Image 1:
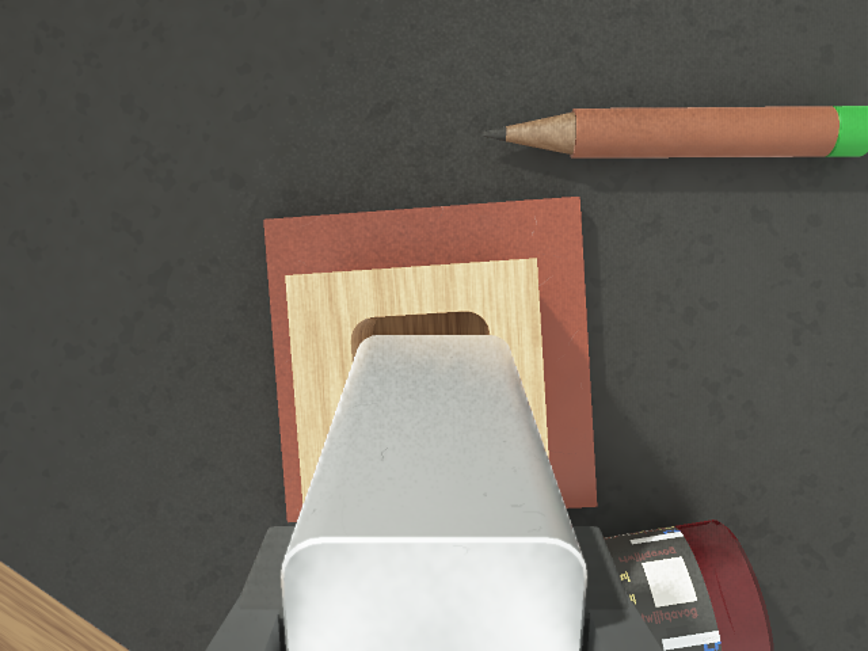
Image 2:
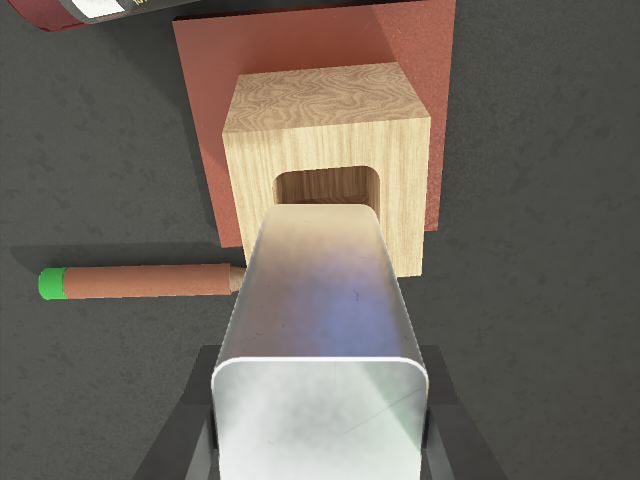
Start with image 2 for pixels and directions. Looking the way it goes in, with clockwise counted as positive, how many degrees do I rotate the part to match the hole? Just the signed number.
-4

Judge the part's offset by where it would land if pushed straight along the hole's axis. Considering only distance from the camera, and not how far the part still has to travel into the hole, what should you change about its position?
Move it farther from the camera

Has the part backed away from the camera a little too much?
No

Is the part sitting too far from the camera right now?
No

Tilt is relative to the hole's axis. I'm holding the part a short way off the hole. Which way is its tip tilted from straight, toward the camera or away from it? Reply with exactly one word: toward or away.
away

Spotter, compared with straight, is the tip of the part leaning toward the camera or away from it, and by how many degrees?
Away from the camera, 13°

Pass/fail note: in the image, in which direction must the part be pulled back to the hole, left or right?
Right

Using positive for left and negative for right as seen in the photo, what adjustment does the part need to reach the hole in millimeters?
-4 mm
